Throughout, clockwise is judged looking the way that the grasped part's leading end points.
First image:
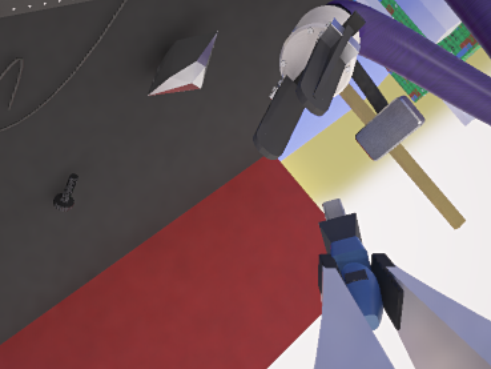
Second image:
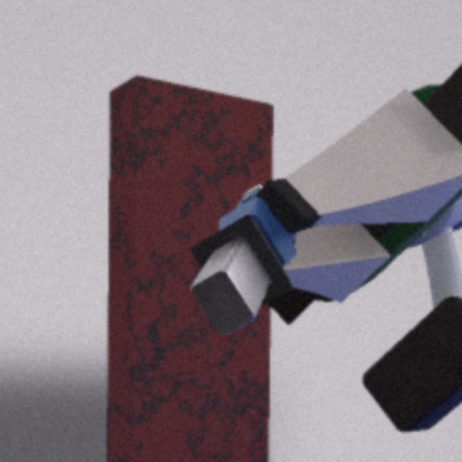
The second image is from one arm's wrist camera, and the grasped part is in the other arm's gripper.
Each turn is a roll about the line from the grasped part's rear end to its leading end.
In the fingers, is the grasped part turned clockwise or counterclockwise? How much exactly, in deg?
counterclockwise, 17°
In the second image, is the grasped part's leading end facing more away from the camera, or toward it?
toward
